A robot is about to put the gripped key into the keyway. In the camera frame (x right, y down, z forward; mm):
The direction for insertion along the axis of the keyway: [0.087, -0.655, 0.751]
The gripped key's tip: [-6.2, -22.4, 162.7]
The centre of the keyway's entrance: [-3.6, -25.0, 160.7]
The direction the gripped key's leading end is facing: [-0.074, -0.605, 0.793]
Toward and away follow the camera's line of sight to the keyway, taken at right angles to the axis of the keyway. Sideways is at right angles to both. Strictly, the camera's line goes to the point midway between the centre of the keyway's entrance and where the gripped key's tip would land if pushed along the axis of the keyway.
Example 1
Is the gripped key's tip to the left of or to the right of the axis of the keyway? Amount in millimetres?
2.0 mm left

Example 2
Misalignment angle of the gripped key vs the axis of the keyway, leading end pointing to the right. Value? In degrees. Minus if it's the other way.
-8

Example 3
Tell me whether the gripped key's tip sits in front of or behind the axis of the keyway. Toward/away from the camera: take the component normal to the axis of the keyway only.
behind

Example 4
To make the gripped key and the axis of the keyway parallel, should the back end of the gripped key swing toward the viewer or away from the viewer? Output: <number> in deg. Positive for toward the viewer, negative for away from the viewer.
-5
